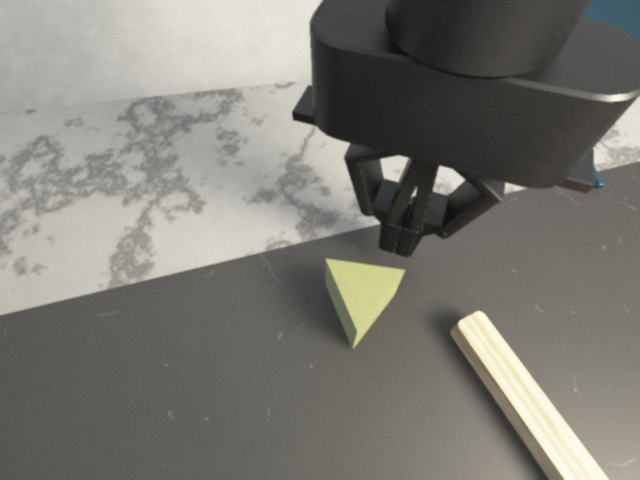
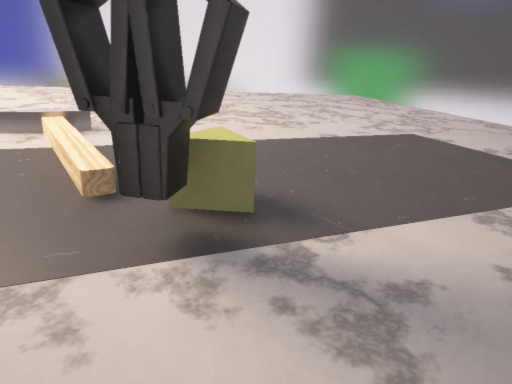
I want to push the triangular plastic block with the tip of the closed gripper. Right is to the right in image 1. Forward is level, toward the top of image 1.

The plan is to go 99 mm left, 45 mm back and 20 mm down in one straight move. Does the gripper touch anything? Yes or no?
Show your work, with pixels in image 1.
Path of the gripper's tip: (398, 238) to (251, 312)
Height above the table: 22 mm to 3 mm
After 33 mm, a finger hits the triangular plastic block at (375, 265).
Answer: Yes
